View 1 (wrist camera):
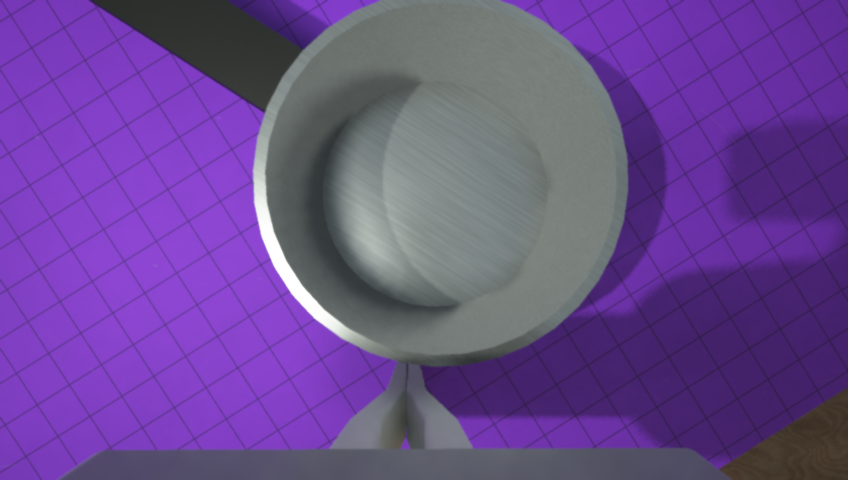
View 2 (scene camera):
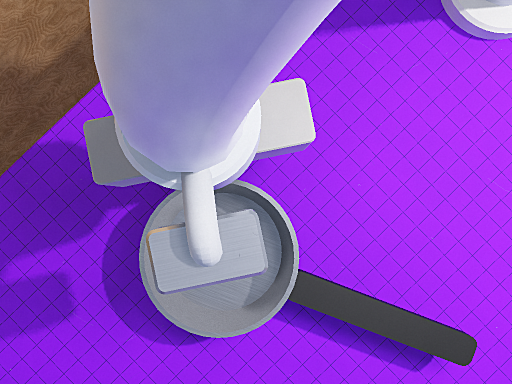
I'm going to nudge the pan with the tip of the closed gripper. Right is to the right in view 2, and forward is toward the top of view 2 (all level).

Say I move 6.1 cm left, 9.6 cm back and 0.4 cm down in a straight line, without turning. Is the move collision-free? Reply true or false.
false
